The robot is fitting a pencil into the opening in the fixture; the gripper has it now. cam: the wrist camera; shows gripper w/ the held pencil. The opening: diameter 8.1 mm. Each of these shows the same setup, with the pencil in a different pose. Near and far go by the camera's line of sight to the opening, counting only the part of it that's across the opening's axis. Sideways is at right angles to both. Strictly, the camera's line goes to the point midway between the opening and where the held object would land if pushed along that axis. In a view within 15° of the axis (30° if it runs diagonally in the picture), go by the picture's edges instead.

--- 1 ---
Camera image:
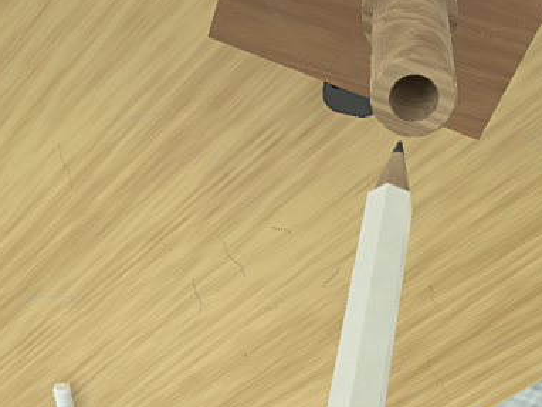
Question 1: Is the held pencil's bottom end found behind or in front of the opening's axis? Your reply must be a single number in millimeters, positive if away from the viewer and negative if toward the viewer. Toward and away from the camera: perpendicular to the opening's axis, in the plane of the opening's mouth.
3.0

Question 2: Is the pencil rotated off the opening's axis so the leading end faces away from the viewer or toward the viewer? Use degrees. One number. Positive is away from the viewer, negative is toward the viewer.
-9
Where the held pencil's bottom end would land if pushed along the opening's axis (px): (399, 116)
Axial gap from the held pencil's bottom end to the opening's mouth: 8.6 mm

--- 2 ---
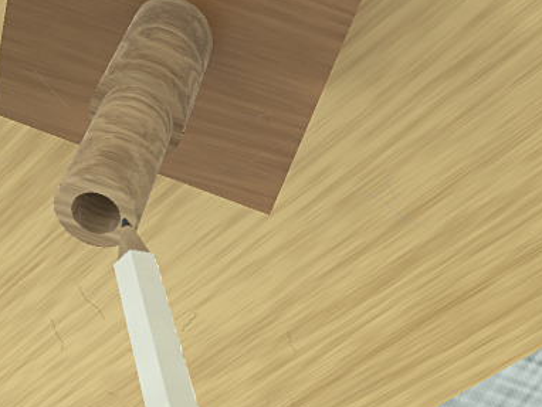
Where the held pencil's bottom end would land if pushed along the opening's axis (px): (126, 214)
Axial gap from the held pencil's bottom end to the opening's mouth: 1.7 mm
